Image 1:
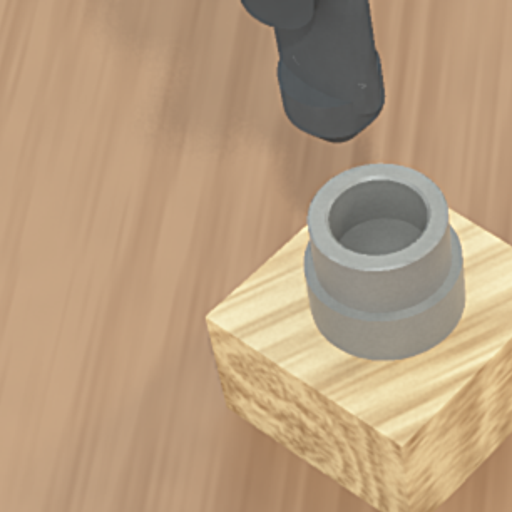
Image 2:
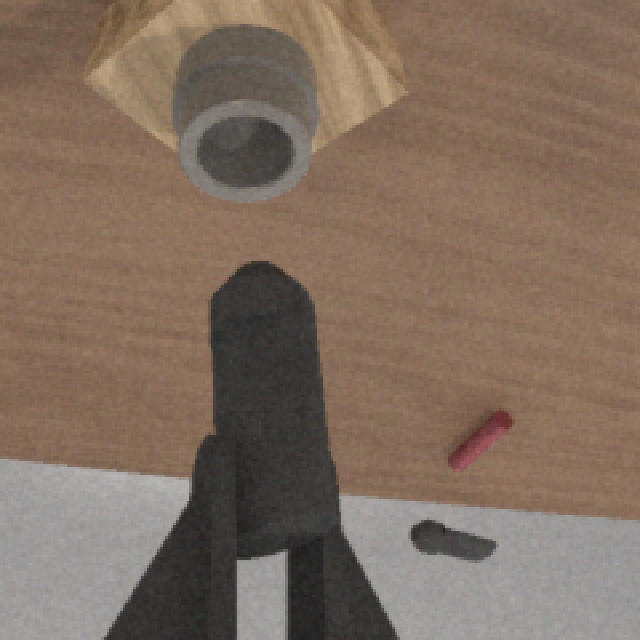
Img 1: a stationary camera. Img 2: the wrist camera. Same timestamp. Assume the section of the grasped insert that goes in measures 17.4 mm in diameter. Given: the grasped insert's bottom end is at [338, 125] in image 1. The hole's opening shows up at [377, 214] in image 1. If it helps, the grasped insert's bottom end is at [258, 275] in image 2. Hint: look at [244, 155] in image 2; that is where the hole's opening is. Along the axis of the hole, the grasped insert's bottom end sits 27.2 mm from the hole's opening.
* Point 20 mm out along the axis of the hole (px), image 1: [368, 139]
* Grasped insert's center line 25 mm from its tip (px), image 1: [321, 23]
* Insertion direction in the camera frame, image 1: [0.00, 0.55, 0.83]
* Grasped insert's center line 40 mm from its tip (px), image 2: [271, 480]
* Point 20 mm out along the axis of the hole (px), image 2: [243, 227]
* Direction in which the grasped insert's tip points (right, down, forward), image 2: [-0.05, -0.86, 0.50]
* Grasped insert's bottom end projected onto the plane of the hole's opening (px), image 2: [258, 173]
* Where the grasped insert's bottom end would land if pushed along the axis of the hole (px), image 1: [352, 228]

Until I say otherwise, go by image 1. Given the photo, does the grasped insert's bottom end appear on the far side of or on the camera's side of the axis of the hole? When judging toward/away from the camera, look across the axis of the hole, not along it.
Camera's side

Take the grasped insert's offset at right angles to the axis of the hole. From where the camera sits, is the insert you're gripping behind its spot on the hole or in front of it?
In front

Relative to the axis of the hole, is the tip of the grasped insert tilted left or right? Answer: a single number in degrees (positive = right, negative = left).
1

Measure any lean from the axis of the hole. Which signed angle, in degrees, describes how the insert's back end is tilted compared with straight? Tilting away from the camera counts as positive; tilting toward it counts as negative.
-3°

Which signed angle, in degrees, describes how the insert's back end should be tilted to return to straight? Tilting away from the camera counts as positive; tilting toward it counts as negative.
+3°

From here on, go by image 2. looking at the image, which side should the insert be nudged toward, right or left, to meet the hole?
left

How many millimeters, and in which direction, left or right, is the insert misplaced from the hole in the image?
2.6 mm, right

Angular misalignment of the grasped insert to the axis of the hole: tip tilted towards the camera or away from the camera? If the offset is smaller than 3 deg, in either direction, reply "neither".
neither
